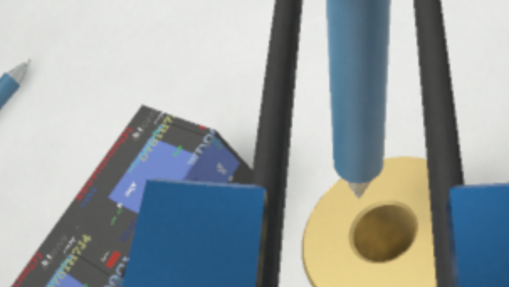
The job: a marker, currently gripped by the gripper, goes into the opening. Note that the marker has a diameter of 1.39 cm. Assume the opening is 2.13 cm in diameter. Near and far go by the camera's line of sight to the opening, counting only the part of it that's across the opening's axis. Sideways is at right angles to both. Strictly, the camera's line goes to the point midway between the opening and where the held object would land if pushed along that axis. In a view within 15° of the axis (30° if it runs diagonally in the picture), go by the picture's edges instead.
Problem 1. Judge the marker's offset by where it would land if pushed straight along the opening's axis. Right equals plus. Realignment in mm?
-1 mm

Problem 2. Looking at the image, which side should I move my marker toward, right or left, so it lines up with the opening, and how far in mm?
Left, 1 mm

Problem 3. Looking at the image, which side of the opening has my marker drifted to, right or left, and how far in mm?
Right, 1 mm

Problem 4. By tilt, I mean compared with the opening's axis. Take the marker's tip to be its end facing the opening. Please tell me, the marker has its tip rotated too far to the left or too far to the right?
Too far to the left.
